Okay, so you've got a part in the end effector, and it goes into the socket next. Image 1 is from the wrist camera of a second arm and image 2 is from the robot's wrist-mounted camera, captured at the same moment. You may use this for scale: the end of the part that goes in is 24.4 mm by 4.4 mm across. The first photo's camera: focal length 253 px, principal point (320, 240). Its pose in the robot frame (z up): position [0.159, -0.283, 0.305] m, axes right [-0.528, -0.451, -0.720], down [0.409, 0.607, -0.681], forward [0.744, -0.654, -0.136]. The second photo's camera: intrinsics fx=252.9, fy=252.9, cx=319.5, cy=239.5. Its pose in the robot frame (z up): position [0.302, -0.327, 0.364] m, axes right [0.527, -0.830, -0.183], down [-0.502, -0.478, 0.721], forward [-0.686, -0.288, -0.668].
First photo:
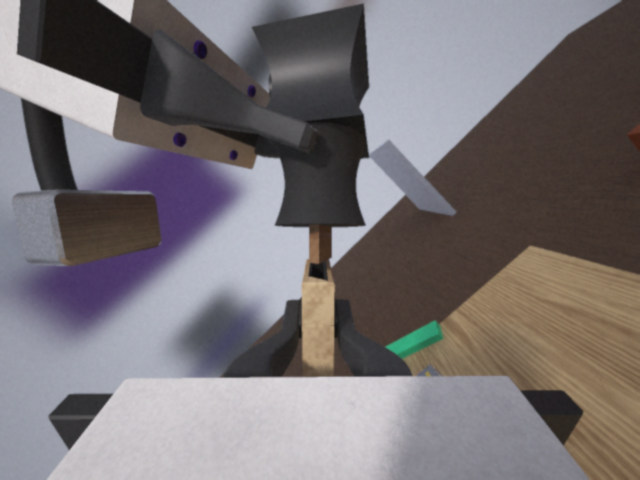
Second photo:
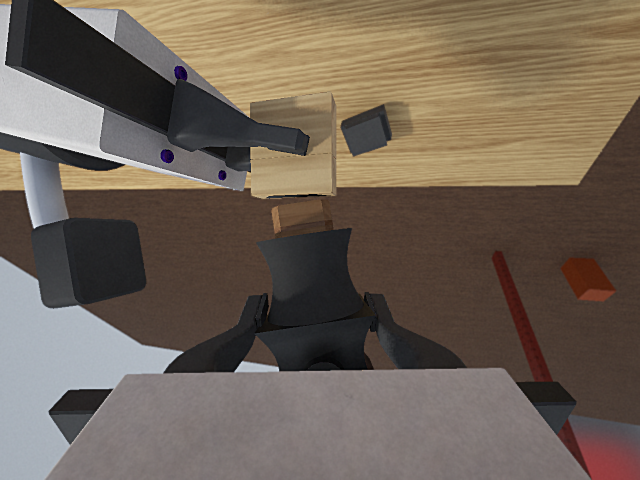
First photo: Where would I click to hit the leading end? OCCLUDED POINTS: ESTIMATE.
(320, 260)
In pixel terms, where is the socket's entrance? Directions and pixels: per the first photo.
(317, 268)
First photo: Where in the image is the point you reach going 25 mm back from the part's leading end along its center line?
(320, 195)
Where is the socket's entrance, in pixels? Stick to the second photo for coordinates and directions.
(294, 196)
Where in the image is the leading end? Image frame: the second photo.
(299, 203)
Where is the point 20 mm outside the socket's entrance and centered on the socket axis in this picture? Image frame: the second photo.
(294, 245)
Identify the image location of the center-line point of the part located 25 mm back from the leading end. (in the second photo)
(308, 264)
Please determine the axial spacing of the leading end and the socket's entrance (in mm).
2.8
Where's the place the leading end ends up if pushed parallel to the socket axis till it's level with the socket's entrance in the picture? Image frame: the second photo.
(299, 196)
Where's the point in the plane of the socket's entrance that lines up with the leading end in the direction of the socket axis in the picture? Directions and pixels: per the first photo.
(320, 267)
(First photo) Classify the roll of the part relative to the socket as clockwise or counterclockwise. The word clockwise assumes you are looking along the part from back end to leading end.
clockwise
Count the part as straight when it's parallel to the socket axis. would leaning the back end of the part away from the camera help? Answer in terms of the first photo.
no
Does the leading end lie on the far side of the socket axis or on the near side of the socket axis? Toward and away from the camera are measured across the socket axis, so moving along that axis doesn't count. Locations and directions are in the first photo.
far side
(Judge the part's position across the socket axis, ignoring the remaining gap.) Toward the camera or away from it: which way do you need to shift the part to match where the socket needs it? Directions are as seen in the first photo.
Toward
